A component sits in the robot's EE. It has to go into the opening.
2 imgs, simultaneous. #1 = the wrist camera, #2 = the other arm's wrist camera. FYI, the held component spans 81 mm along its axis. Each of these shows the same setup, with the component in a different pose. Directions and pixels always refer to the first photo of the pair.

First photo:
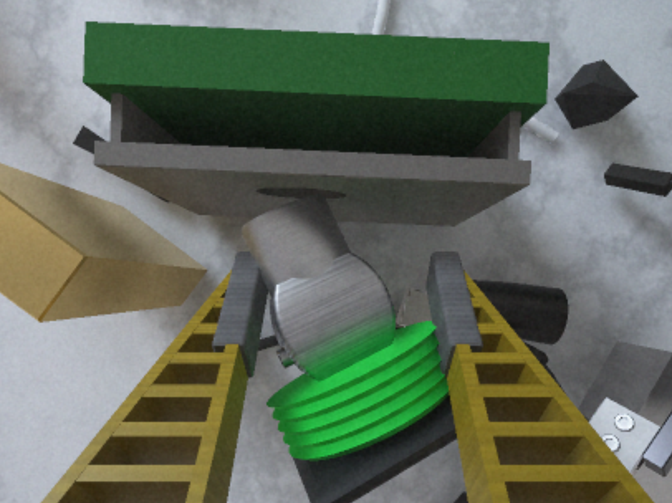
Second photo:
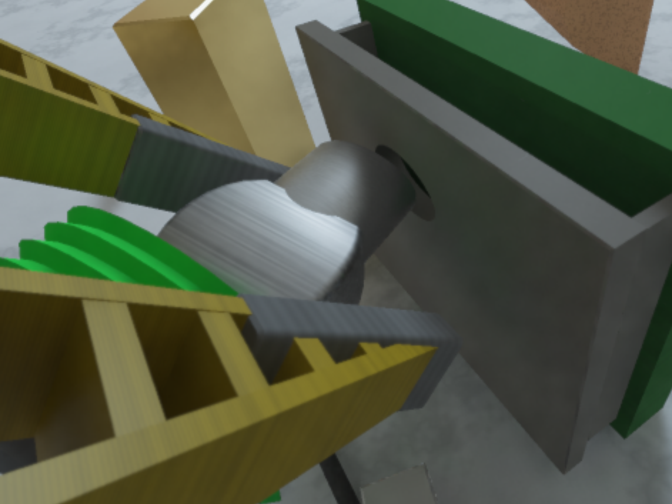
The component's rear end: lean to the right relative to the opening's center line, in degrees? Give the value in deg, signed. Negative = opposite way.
27

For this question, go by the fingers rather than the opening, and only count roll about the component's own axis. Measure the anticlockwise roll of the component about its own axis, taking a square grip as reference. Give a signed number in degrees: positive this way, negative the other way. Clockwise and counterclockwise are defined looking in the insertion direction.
-14

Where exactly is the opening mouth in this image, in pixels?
[301, 193]

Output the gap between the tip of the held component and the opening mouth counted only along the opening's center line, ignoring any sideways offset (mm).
6

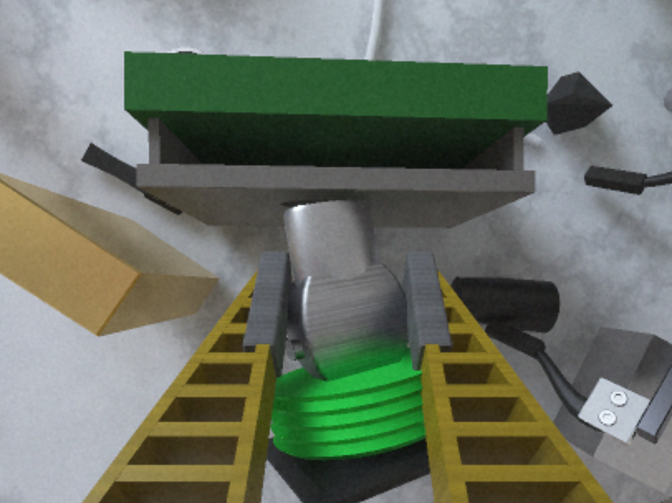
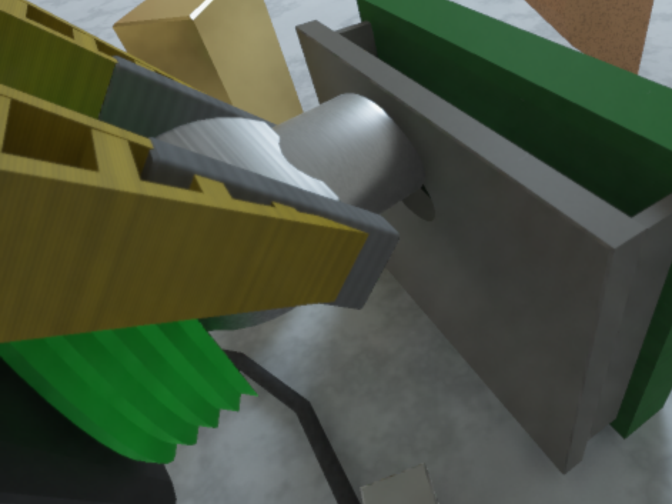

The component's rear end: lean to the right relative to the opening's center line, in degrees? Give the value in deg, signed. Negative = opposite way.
10

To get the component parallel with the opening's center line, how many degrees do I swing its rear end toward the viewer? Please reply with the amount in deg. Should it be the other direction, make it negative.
0

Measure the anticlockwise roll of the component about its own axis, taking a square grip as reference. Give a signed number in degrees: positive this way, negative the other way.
-24

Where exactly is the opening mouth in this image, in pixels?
[323, 204]

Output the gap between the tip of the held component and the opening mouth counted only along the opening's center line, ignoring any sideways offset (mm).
3

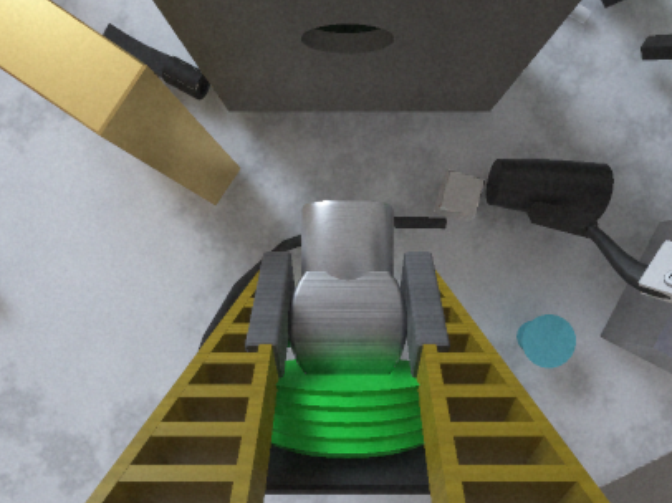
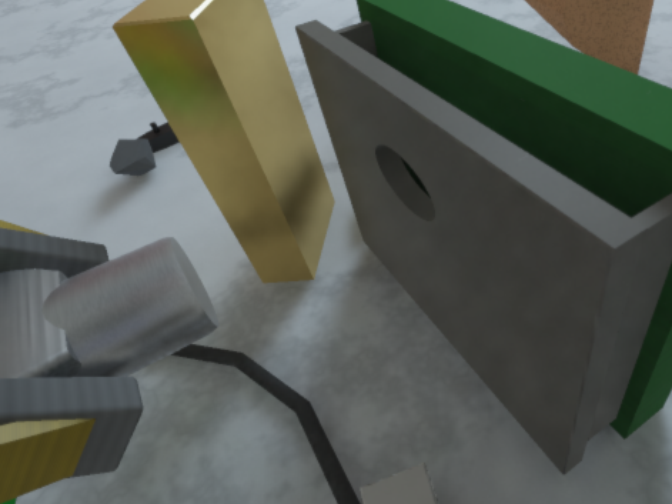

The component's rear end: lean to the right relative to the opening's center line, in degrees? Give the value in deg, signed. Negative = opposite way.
0

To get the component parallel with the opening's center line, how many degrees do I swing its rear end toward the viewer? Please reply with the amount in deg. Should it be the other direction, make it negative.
0

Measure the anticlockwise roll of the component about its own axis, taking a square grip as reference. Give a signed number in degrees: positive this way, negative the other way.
0

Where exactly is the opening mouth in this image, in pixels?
[347, 39]

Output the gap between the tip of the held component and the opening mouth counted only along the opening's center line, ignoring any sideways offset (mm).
51
